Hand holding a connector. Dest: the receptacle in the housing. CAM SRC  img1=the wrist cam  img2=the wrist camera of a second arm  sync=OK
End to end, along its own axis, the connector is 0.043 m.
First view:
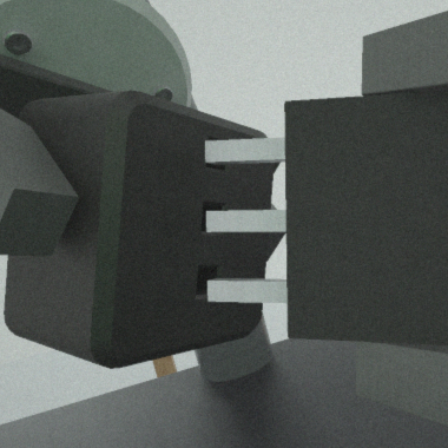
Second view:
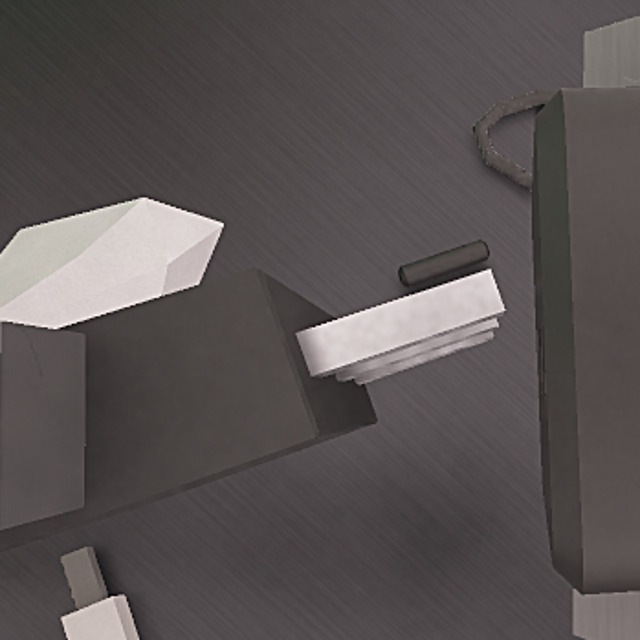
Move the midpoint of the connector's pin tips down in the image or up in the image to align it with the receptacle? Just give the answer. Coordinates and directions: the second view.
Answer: Down

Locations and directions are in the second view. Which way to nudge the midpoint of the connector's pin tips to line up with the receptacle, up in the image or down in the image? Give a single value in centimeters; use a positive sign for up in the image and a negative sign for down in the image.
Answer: -0.53

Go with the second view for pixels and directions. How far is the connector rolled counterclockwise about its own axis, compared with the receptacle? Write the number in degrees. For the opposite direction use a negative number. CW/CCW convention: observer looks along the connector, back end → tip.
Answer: 2

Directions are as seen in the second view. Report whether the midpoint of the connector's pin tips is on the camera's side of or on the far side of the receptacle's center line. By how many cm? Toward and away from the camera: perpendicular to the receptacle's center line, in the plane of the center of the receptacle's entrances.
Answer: 0.06 cm to the far side

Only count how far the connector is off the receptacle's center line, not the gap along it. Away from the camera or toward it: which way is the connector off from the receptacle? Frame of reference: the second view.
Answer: away

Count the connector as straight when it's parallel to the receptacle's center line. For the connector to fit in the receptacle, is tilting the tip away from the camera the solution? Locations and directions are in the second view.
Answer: No

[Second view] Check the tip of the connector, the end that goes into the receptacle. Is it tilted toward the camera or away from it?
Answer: Away from it

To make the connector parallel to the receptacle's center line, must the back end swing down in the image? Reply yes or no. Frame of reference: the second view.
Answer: No

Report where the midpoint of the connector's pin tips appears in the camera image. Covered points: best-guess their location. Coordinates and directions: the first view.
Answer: x=211, y=221

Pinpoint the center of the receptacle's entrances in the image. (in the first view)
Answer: x=214, y=218

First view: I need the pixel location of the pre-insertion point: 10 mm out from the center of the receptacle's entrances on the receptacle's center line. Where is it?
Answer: x=255, y=222

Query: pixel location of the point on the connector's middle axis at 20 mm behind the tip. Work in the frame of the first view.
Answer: x=321, y=220

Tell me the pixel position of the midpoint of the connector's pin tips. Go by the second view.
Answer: x=491, y=310

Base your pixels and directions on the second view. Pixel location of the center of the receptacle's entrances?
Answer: x=540, y=361

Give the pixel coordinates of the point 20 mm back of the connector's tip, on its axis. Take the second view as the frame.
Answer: x=292, y=378

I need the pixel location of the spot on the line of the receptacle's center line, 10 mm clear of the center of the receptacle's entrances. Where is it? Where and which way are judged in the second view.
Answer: x=439, y=365

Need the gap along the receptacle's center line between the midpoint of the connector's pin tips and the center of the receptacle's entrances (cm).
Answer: 0.47

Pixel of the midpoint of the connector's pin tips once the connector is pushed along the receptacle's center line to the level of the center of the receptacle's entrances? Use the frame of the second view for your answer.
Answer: x=538, y=308

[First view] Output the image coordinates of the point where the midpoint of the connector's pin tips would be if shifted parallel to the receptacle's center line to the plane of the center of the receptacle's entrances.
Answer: x=192, y=219

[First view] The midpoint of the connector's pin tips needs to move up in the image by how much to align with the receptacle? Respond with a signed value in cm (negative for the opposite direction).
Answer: 0.05
